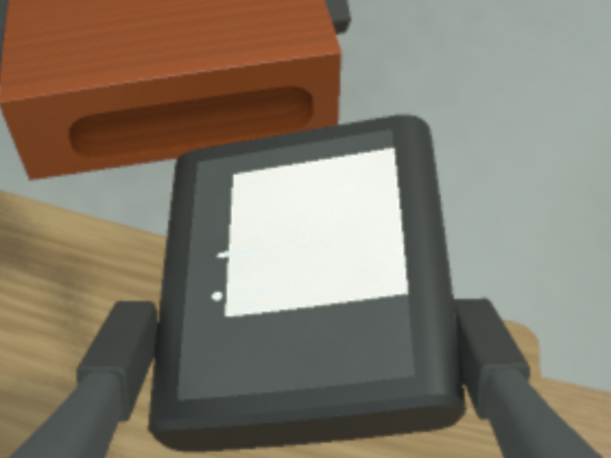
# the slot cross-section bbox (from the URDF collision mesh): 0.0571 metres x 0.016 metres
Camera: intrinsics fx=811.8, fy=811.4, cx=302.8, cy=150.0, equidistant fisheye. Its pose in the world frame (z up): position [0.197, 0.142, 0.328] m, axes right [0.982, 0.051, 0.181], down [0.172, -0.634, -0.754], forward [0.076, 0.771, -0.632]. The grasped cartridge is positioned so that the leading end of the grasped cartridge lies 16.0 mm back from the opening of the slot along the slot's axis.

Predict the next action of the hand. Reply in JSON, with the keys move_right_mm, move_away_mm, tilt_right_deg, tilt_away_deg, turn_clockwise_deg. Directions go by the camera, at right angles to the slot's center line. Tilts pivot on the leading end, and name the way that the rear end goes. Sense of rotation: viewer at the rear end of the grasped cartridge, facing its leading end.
{"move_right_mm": -22.9, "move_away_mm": 2.7, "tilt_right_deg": 10, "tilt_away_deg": 1, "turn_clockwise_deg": 14}

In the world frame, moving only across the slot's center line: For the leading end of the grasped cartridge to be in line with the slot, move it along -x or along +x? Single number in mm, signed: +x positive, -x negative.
-20.8

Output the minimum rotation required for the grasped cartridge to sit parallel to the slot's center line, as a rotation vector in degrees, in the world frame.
[-2, -2, 10]

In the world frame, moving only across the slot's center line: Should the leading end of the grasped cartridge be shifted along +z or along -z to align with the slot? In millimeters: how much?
8.9 mm -z

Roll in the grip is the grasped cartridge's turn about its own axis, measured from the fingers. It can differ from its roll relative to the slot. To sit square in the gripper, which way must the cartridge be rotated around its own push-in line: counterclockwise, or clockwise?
It must be rotated clockwise, by 14 degrees.

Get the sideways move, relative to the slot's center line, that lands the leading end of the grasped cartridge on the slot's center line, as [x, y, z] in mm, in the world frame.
[-20.8, -4.6, -8.9]

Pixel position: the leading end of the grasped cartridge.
(301, 150)

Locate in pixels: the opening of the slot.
(191, 124)

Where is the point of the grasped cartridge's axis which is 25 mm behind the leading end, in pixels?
(302, 247)

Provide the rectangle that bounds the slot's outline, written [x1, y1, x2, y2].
[68, 86, 313, 160]

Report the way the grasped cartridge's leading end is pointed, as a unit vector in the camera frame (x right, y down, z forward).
[-0.01, -0.76, 0.65]

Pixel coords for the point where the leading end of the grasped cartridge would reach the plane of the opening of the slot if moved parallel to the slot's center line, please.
(288, 97)
